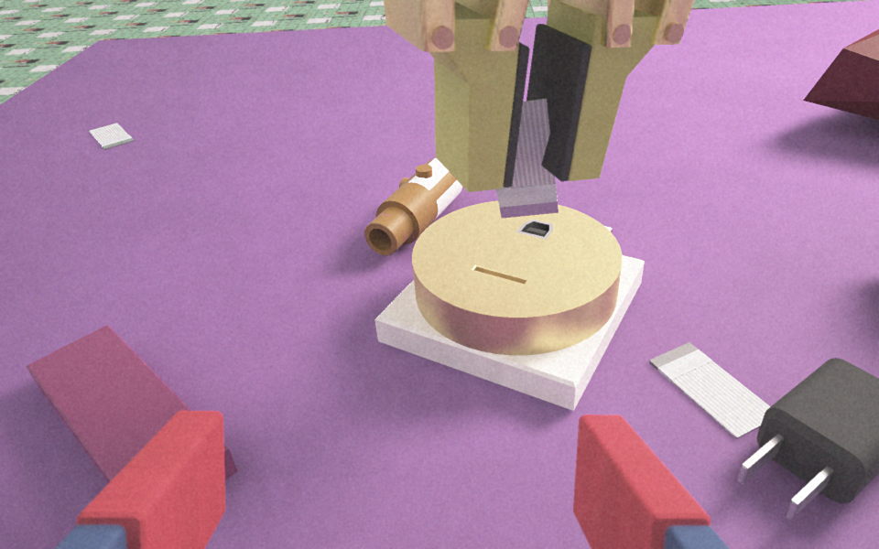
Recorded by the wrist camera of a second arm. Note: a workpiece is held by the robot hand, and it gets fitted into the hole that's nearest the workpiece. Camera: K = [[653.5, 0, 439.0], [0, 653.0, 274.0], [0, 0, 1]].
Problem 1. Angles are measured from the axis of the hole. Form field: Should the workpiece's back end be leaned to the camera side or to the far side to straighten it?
The back end should be leaned 5° to the far side.

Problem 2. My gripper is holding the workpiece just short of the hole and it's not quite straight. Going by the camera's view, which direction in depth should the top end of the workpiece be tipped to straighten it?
Away from the camera

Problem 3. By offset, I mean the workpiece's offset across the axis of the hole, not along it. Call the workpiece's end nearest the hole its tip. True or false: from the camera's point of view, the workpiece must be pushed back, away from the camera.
True

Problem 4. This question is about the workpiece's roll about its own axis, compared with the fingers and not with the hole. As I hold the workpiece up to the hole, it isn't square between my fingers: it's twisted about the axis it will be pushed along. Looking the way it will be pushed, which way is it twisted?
Clockwise

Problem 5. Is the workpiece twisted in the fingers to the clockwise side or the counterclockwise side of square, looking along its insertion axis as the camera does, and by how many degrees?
the clockwise side, 28 degrees

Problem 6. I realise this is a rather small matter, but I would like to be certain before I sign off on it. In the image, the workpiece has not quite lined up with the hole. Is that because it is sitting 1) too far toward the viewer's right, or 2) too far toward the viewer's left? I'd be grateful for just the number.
1

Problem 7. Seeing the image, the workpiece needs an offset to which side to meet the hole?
The left

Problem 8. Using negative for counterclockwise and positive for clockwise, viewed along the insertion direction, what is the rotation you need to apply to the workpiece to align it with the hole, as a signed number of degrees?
+23°

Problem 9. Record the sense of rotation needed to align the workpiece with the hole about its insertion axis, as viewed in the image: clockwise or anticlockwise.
clockwise

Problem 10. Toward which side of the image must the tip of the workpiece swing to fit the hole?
Left
